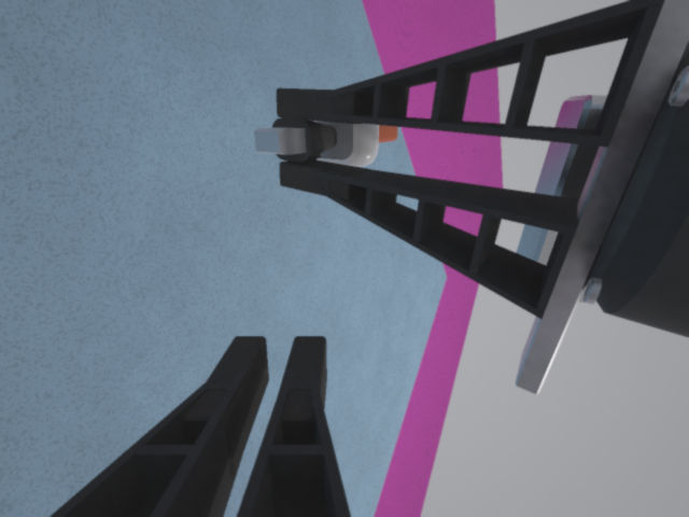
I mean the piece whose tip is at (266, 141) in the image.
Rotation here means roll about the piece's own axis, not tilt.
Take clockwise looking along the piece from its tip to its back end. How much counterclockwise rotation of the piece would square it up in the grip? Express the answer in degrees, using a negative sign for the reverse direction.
-4
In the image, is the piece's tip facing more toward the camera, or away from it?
toward
